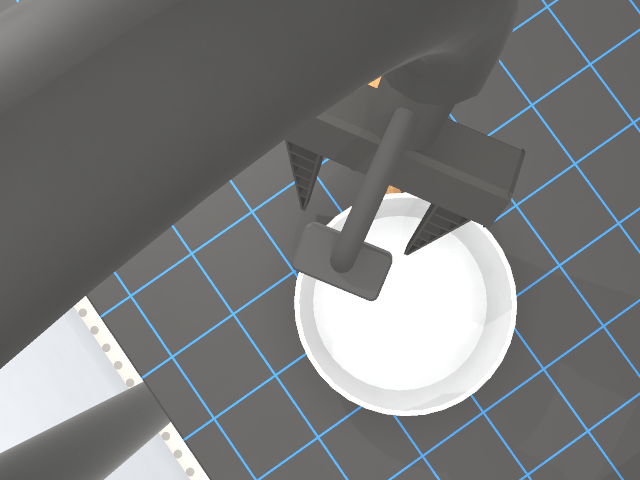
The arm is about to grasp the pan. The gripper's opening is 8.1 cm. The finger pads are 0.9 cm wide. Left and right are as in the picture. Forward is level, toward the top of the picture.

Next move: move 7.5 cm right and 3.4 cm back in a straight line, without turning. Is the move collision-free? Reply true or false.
false
